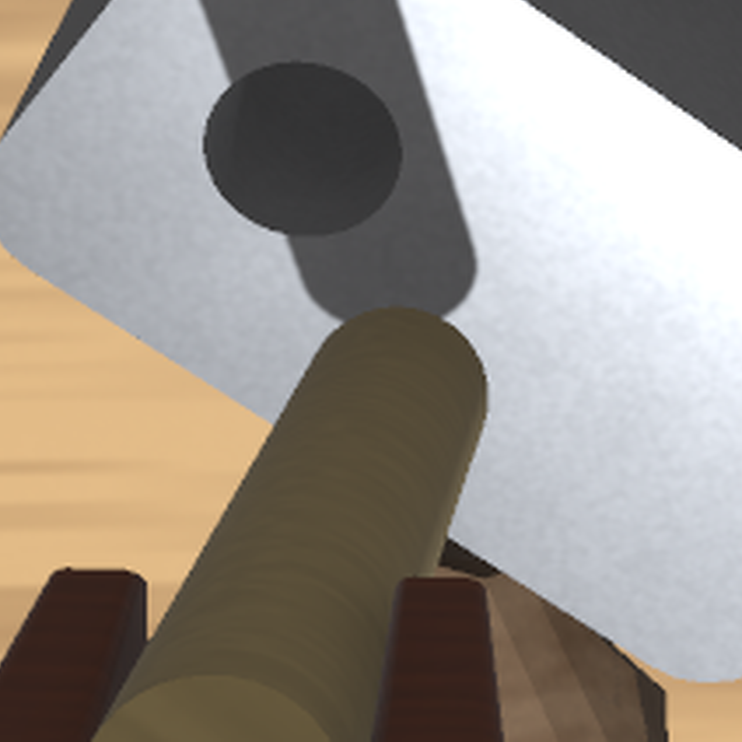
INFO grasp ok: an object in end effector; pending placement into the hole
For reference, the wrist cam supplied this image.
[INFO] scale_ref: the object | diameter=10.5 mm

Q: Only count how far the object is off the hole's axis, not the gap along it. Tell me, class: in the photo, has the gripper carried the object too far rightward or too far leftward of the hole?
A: It has carried it too far rightward.

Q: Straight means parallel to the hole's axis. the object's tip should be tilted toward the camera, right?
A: yes

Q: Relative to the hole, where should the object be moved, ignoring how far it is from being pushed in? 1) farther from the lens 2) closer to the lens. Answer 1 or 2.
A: 2

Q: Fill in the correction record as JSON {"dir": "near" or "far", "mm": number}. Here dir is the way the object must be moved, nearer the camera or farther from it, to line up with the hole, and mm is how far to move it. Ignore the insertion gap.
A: {"dir": "near", "mm": 8.2}

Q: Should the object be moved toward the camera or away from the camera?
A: toward the camera
